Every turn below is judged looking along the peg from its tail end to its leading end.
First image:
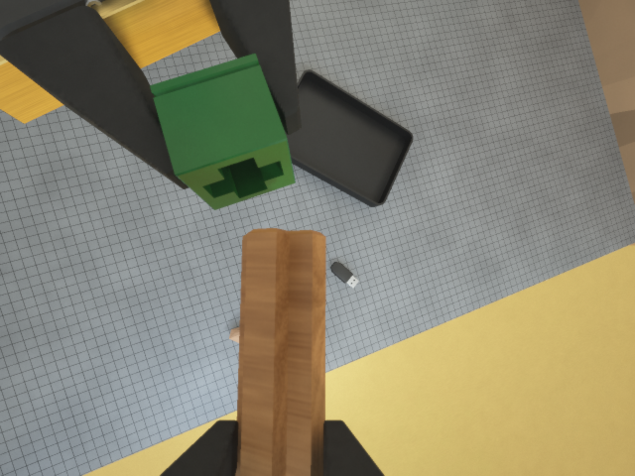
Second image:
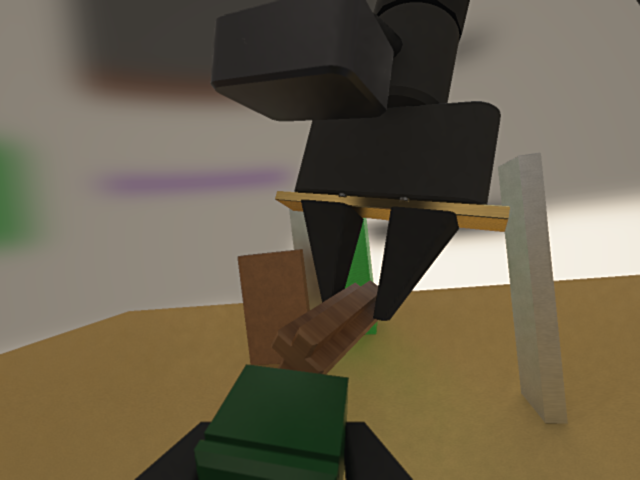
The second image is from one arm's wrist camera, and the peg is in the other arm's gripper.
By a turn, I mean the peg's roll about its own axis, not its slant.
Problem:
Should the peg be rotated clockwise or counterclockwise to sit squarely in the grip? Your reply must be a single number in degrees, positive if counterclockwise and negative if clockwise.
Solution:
-25
